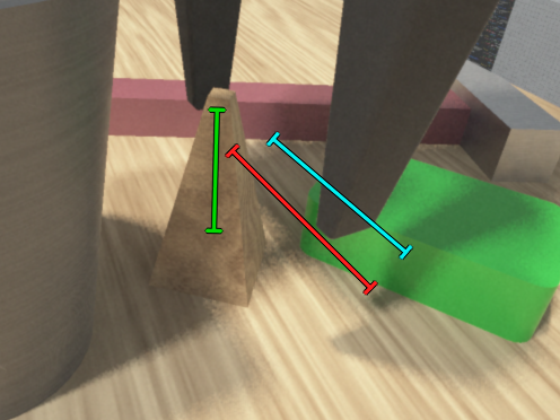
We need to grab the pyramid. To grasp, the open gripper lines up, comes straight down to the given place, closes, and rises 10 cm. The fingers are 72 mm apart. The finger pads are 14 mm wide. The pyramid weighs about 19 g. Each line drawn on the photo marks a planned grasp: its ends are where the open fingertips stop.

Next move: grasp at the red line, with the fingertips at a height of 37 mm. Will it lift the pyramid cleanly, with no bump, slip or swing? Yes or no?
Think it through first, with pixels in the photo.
Open fingertips: [232, 150] and [370, 287]
Way in: clear.
The fingers overlap it by 26 mm from their tips.
They meet a corner or a slope.
That's too steep for friction to hold.
Answer: No
